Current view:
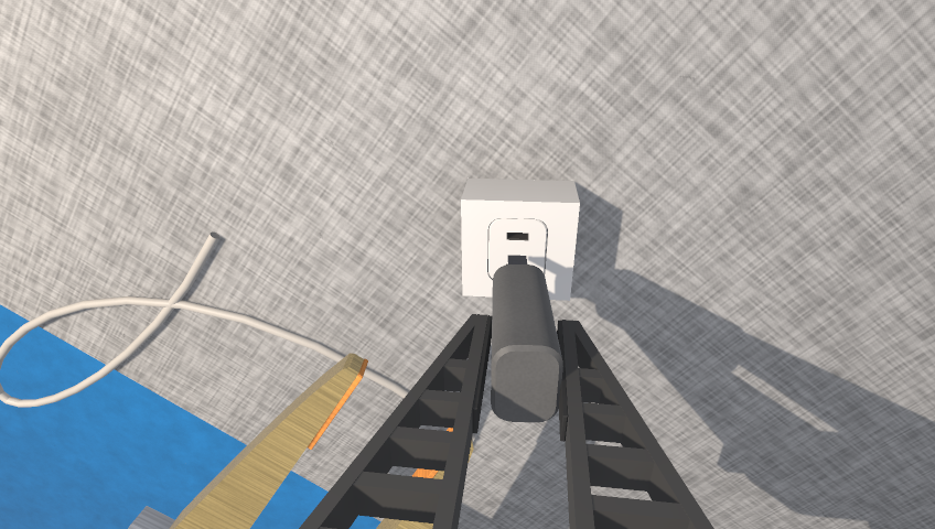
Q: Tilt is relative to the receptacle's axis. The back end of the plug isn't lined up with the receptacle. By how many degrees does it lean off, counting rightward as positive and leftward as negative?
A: +3°
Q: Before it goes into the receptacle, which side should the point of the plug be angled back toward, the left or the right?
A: It should be angled back toward the right.
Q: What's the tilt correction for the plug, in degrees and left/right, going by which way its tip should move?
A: 3° right
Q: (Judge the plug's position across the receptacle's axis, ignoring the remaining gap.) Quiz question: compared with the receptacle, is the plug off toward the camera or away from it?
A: Away from it
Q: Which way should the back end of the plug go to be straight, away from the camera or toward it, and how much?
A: Away from the camera, 4 degrees.
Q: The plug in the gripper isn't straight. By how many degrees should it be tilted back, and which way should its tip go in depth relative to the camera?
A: 4°, tip toward the camera
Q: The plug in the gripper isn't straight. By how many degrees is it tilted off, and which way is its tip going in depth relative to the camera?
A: 4°, tip away from the camera
